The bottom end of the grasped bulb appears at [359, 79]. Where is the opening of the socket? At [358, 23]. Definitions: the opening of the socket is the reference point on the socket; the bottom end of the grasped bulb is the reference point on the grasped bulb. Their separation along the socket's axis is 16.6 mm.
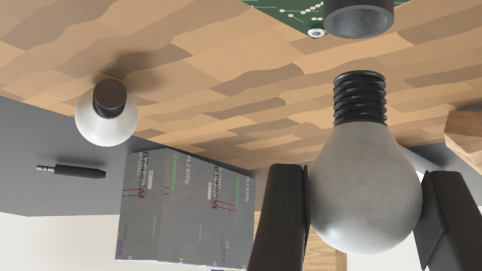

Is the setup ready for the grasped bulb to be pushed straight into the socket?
Yes. It's lined up and straight, so slide it straight in.
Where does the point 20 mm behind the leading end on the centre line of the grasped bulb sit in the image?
[360, 152]
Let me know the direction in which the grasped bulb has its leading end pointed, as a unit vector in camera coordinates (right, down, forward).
[0.05, -0.96, 0.27]
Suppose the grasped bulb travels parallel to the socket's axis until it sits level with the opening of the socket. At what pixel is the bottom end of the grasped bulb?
[358, 23]
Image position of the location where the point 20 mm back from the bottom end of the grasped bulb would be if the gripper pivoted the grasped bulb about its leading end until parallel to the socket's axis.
[360, 152]
